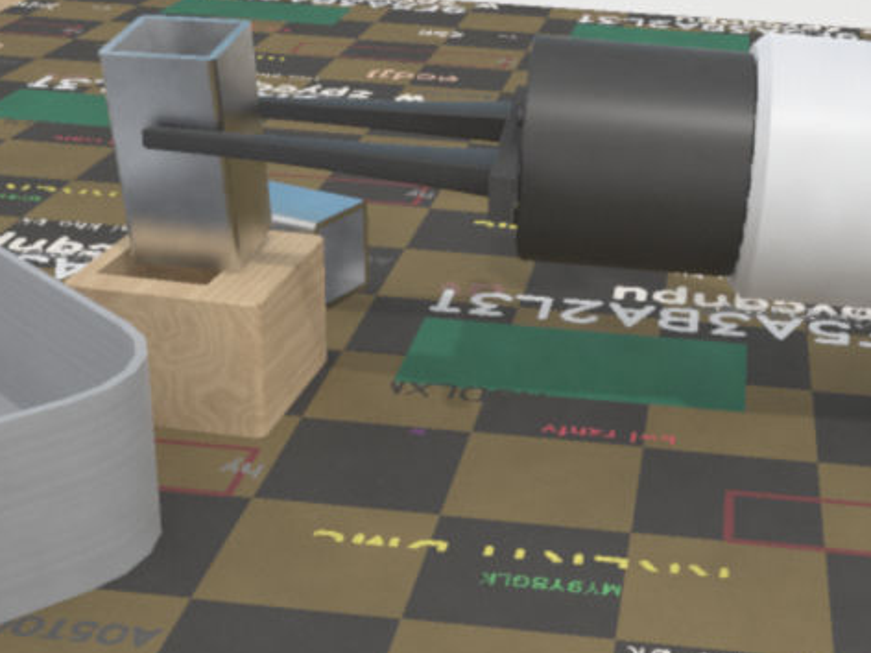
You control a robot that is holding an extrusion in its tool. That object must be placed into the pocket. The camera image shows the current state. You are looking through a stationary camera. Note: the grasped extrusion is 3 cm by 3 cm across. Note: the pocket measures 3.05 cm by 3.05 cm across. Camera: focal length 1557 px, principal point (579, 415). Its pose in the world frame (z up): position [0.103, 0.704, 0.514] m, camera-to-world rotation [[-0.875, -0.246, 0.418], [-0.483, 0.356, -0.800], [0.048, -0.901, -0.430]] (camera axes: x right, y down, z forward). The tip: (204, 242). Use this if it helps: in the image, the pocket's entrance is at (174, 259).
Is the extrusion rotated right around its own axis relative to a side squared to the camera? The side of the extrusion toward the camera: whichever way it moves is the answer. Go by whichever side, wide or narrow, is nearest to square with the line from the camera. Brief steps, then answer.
Across its tip, its midline runs from (151, 238) to (258, 246)
Square to the camera, that would run from (147, 248) to (260, 236)
So it's rolled about 23° left
So: no
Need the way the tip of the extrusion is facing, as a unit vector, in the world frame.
[0.02, -0.13, -0.99]
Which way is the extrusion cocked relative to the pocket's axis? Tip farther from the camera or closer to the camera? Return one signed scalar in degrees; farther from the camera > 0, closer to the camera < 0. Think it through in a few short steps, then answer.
Tip at (204, 242)
50 mm back along its center line: (180, 64)
If it were straight, that would be at (194, 57)
The difference has a component of 4.9 px closer to the camera
At about 0.91 px/mm, that's 4.9 / 0.91 = 5.4 mm
Its back end leans asin(5.4 / 50) = 6° that way, so its tip points farther from the camera
So: 6
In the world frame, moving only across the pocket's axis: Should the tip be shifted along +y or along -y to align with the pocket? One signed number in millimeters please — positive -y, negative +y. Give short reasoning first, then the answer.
Move right ≈ -8.2 mm, along [-0.73, -0.68, 0.00]
Move farther from the camera ≈ -5.4 mm, along [0.68, -0.73, 0.00]
y: -8.2 × -0.68 + -5.4 × -0.73 = 9.5 mm
So: -9.5
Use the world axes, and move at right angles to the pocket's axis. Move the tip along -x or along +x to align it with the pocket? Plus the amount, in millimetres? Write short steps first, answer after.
Move right ≈ -8.2 mm, along [-0.73, -0.68, 0.00]
Move farther from the camera ≈ -5.4 mm, along [0.68, -0.73, 0.00]
x: -8.2 × -0.73 + -5.4 × 0.68 = 2.3 mm
So: +x, 2.3 mm
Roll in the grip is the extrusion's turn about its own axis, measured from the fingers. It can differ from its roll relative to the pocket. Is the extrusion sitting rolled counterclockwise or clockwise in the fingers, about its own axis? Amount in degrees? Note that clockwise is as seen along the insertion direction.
clockwise, 6°
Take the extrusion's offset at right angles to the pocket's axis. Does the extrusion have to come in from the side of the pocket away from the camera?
Yes
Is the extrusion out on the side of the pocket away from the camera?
Yes
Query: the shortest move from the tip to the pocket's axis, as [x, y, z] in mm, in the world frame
[2.3, 9.5, 0.0]
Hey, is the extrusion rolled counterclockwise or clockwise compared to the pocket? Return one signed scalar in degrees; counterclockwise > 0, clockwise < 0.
2
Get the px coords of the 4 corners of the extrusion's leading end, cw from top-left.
(171, 215), (275, 222), (240, 271), (130, 263)
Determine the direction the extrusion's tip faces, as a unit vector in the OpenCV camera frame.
[-0.01, 0.84, 0.54]
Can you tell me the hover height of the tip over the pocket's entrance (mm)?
2.7 mm
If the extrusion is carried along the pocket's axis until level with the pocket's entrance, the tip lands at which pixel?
(205, 252)
